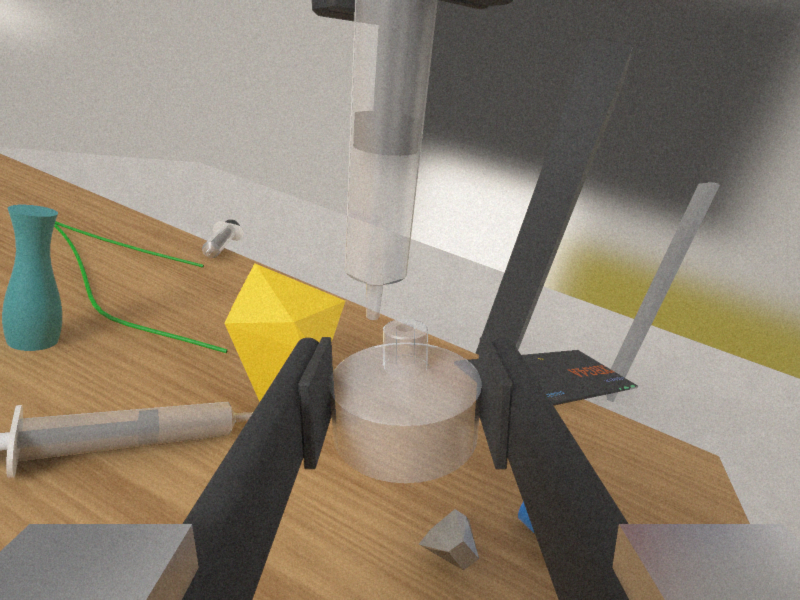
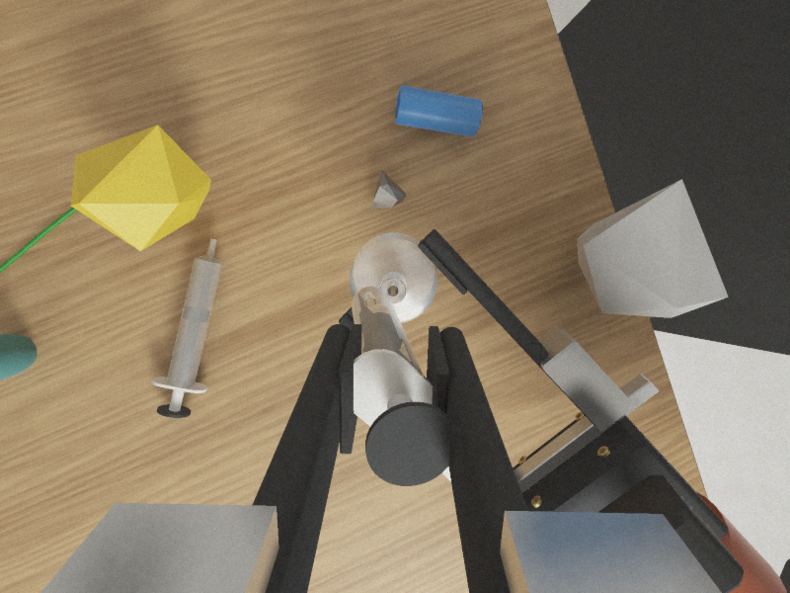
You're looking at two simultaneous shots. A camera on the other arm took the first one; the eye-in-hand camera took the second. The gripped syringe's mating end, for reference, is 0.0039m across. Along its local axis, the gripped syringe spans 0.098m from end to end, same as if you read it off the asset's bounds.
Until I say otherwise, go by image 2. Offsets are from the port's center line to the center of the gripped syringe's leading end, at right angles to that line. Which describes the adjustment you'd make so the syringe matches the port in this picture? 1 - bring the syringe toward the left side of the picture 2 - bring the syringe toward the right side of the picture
2
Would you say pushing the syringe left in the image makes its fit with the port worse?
Yes
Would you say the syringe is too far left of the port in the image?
Yes
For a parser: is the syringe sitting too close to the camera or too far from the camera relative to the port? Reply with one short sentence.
It is too far from the camera.
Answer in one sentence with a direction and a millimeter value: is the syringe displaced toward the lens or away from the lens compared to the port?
It is displaced 3.0 mm away from the lens.
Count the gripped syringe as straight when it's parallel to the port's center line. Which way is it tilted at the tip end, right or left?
left
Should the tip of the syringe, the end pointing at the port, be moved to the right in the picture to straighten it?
Yes
